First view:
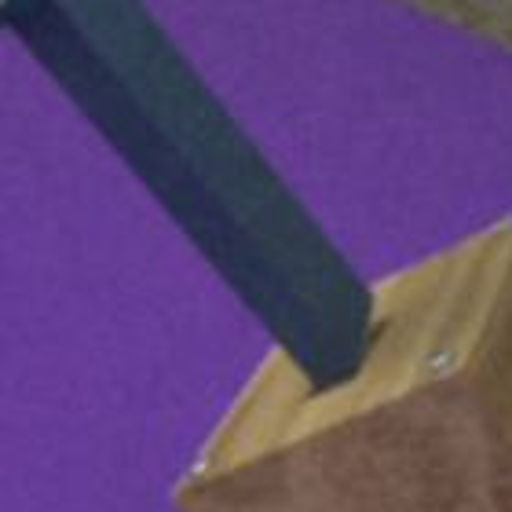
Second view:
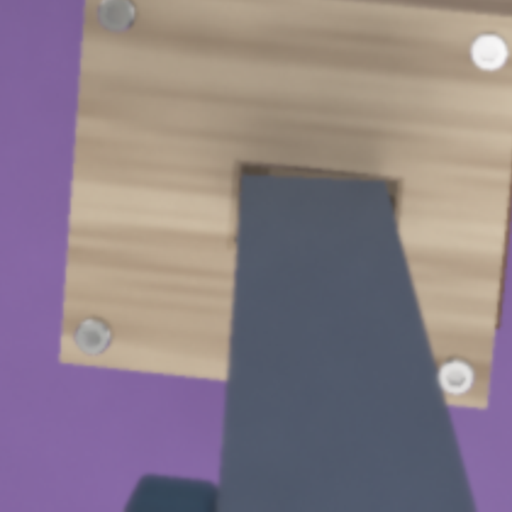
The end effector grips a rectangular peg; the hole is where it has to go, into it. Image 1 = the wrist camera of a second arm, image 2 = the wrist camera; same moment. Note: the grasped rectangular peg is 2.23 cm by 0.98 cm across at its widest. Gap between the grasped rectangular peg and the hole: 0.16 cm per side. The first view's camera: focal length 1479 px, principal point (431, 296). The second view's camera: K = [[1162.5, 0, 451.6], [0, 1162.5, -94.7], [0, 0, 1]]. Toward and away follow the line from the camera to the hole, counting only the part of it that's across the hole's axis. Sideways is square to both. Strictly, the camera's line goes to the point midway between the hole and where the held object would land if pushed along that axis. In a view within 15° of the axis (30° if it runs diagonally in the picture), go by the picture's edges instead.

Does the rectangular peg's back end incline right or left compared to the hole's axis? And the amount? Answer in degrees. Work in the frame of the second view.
right, 10°
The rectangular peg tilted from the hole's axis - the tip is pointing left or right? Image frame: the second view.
left
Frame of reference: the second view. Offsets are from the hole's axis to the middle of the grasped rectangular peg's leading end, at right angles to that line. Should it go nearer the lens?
No
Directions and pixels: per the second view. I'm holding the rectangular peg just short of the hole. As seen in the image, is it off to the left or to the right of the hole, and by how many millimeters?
To the left, 1.0 mm
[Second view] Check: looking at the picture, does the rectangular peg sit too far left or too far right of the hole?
Too far left
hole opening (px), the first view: (345, 358)
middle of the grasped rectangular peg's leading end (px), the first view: (348, 344)
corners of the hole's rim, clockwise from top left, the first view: (337, 340), (389, 316), (354, 377), (298, 403)
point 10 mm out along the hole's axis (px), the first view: (317, 316)
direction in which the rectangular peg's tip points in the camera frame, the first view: [0.55, 0.72, 0.42]
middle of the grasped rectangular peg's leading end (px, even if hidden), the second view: (311, 205)
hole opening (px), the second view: (314, 213)
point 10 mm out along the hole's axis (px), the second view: (305, 236)
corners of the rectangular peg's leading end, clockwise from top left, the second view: (248, 179), (377, 184), (372, 231), (244, 226)
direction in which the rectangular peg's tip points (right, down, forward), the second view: [-0.15, -0.11, 0.98]
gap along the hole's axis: 2.0 mm
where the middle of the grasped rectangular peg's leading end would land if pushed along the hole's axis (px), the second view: (313, 201)
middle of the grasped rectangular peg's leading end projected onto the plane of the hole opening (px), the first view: (354, 353)
